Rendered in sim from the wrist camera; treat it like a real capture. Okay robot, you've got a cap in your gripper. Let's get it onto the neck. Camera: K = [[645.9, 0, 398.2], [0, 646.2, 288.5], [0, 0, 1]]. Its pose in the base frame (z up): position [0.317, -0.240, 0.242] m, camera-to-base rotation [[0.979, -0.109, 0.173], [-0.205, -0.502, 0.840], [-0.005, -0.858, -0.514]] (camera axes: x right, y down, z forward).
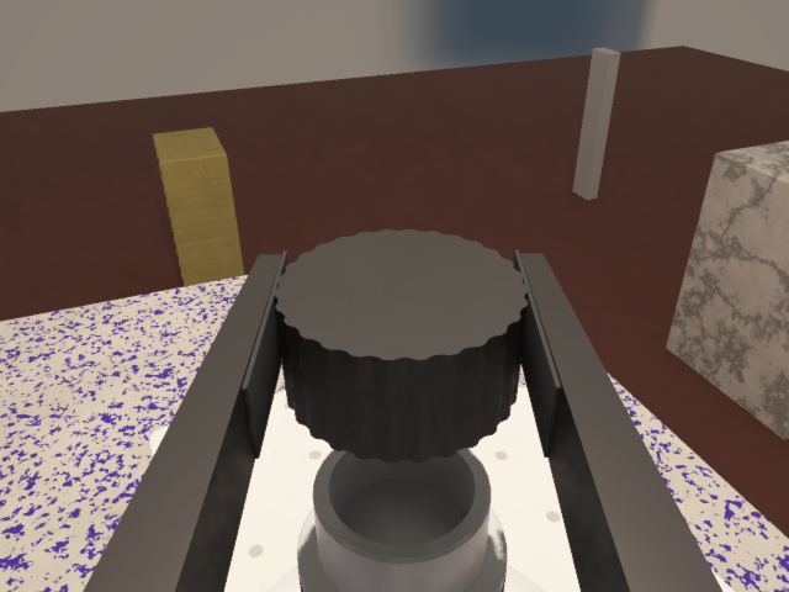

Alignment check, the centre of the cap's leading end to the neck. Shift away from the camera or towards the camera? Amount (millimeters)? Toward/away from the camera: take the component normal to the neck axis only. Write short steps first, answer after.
Lower end at (401, 377), neck at (401, 483)
Gap along the axis ≈ 31.6 mm
Pushed straight on, it lands at (401, 485)
Its miss has a component of 1.7 px towards the camera
Scale that way ≈ 3.33 px/mm
Offset = 1.7 / 3.33 = 0.5 mm
So: away, 0.5 mm
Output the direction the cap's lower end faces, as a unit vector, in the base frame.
[0.00, 0.00, -1.00]
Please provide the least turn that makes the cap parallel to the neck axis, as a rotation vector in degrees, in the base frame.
[0, 0, 0]
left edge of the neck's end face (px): (316, 483)
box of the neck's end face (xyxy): [316, 424, 487, 557]
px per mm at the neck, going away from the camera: 3.3
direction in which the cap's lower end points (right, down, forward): [0.01, 0.86, 0.51]
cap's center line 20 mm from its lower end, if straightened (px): (401, 295)
